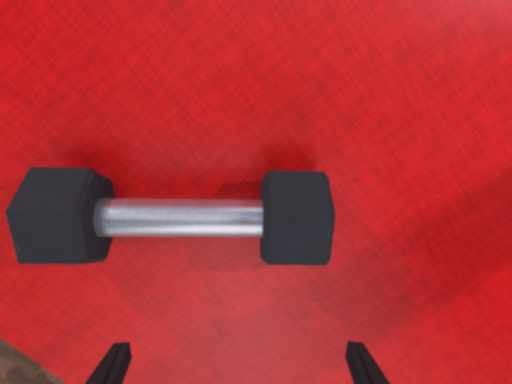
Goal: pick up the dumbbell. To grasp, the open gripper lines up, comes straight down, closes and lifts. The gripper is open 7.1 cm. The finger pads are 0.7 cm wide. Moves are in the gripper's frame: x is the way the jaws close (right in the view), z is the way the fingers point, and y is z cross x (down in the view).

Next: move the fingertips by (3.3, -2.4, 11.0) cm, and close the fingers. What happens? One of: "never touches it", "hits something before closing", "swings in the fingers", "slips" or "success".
slips
